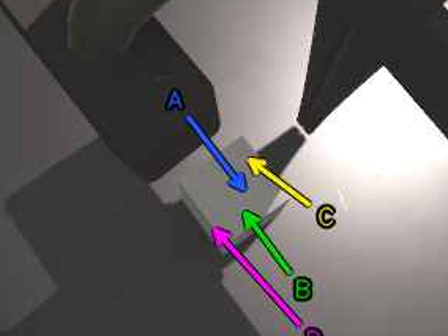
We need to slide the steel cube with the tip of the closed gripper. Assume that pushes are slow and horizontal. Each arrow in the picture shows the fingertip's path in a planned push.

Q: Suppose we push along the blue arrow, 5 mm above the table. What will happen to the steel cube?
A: It slides, and turns clockwise by about 30° (seen from above).
